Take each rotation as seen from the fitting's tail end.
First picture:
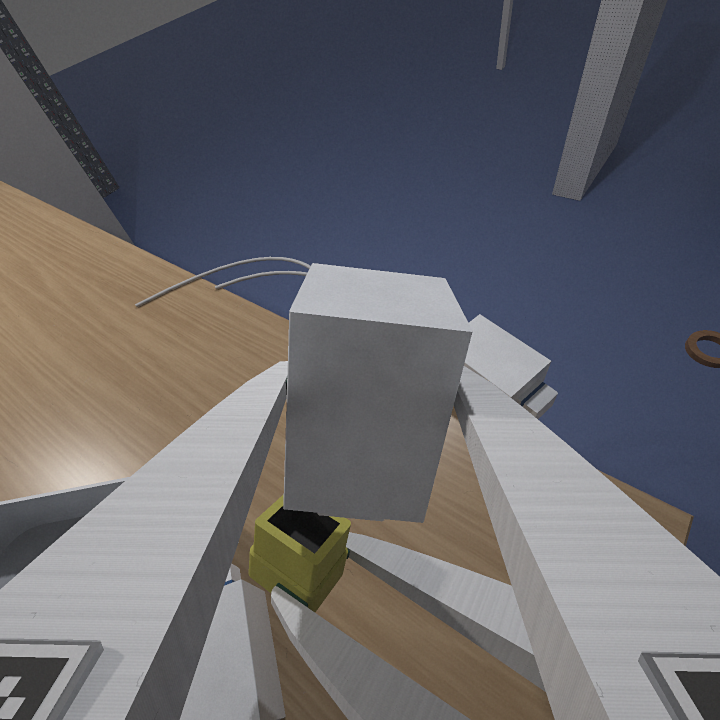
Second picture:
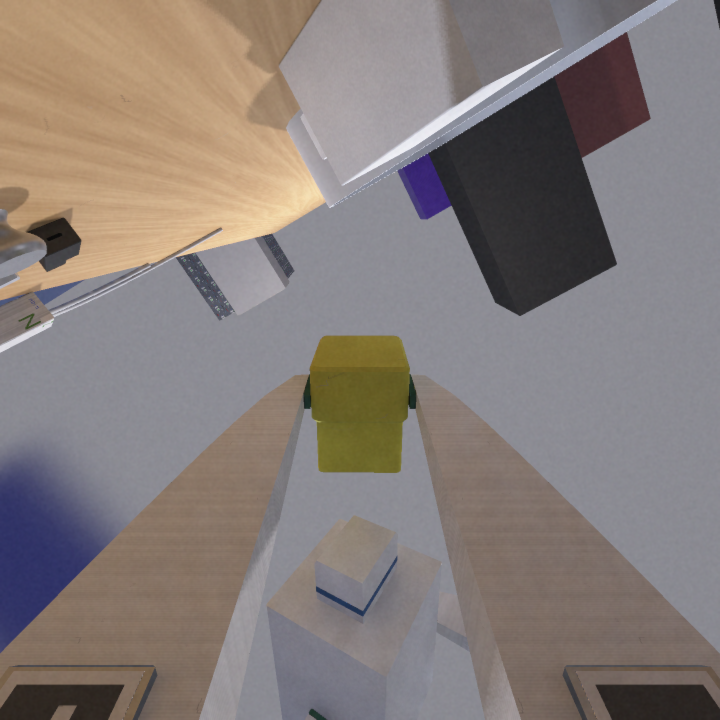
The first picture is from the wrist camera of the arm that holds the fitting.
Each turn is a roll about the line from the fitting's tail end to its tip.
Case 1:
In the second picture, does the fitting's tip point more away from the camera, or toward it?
toward

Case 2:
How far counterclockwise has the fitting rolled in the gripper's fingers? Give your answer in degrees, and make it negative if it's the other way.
0
